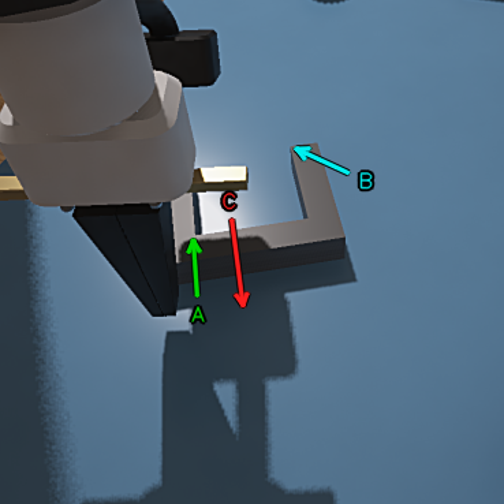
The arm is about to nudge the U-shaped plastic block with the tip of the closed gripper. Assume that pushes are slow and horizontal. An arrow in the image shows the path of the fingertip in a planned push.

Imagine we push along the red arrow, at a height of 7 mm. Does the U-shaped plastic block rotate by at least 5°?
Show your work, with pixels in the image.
The push goes from (231, 220) to (243, 305).
In the image, it goes mostly down.
The center of mass is at (250, 220).
The push's line passes left of the center of mass.
Pushing down, left of the center of mass, turns it counterclockwise.
Answer: Yes
